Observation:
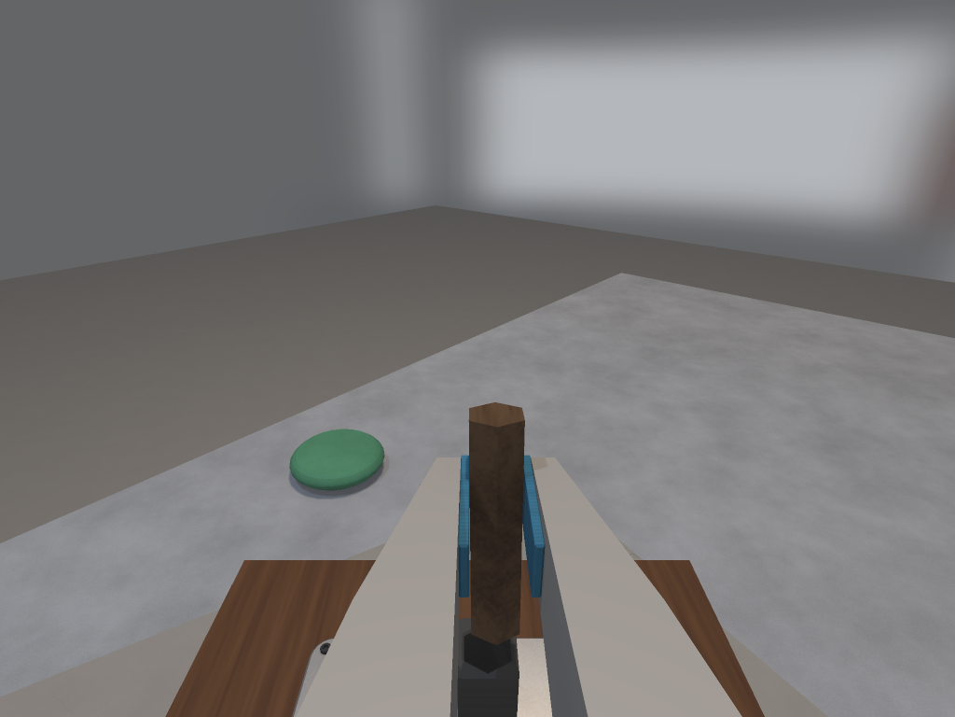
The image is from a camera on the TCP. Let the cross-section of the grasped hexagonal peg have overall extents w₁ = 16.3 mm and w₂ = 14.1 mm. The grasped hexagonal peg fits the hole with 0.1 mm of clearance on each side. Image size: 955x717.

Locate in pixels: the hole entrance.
(487, 646)
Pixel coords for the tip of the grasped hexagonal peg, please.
(494, 623)
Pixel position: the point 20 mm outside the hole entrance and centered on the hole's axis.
(488, 599)
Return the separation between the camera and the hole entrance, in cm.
18.7 cm
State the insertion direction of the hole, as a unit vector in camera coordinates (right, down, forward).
[0.00, 0.90, 0.43]
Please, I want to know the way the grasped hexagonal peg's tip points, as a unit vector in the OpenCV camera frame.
[0.01, 0.95, 0.31]
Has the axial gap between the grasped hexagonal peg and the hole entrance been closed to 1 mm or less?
No
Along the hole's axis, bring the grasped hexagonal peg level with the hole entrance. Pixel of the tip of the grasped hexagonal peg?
(494, 646)
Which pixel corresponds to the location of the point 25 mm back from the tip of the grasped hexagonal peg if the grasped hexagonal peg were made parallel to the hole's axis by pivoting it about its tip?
(496, 560)
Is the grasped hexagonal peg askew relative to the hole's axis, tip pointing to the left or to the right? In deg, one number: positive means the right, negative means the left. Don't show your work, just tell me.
1
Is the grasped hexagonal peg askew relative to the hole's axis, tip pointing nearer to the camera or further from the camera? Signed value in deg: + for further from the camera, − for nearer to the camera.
-7
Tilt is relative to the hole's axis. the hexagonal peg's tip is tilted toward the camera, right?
yes
